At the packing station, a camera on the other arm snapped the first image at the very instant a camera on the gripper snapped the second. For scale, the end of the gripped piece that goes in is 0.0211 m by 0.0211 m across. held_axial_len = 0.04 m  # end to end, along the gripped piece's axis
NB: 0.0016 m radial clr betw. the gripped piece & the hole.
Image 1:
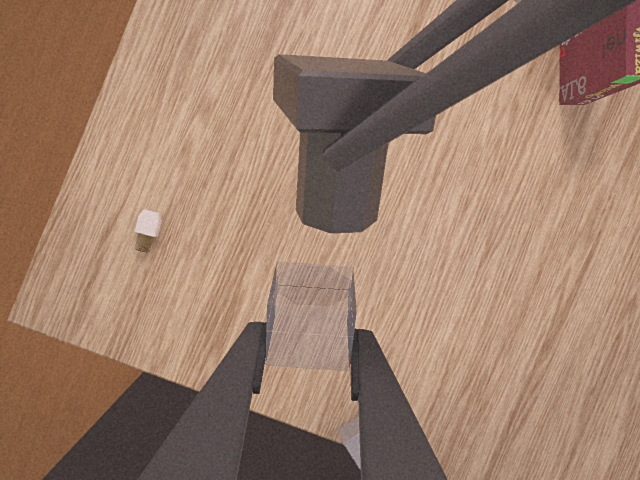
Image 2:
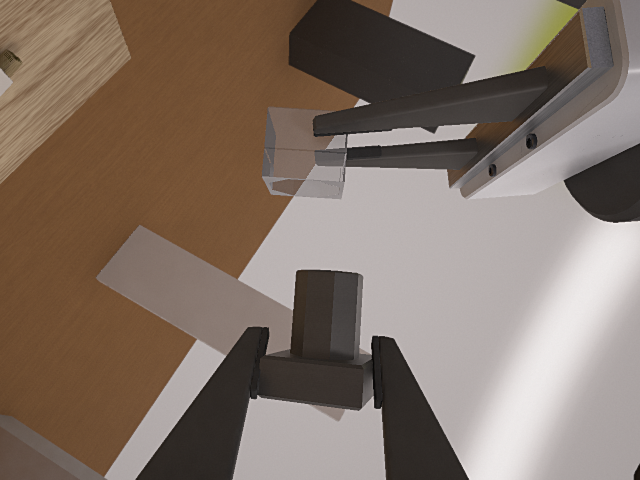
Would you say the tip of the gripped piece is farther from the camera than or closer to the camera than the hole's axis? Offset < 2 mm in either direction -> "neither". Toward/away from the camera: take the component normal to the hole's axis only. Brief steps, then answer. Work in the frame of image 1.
Image 1: tip at [335, 217], hole at [313, 284]
Image 2: tip at [330, 272], hole at [304, 188]
Let g be the gap along the axis, d the offset away from image 1's camera, and s the offset to the right in image 1
s ≈ 5.0 mm
In image 1 it looks 18.9 mm out along the axis: 0.85 g + 0.53 d - 0.01 s = 18.9
In image 2 it looks 10.5 mm across the axis (right is positive): -1.0 d - 0.04 s = 10.5
Solving: g = 29.0 mm, d = -10.7 mm
=> closer
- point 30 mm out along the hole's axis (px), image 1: [319, 198]
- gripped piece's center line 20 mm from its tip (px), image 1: [343, 146]
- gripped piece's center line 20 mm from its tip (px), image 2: [326, 332]
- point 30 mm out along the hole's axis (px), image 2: [298, 273]
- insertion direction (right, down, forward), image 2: [0.07, -0.99, 0.12]
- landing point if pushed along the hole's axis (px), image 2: [335, 187]
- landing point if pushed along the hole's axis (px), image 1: [328, 304]
